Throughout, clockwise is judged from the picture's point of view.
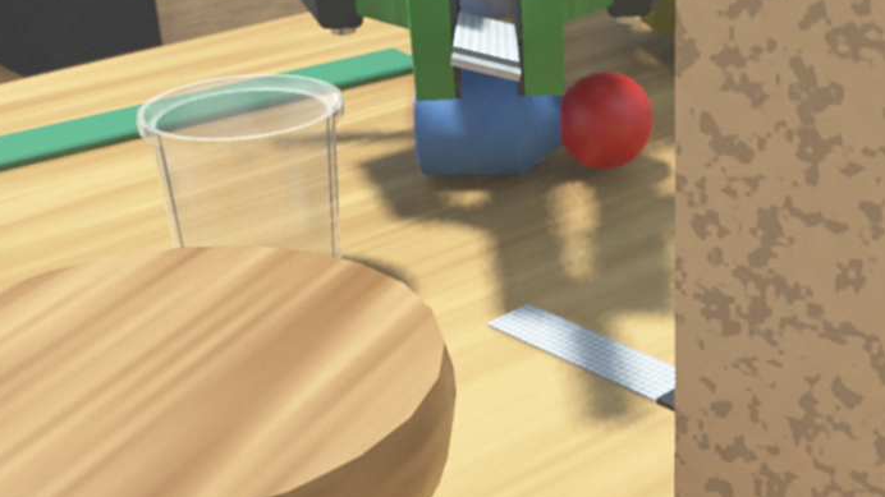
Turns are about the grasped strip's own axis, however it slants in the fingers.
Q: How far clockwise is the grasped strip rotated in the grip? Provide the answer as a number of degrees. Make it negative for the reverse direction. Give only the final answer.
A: 16
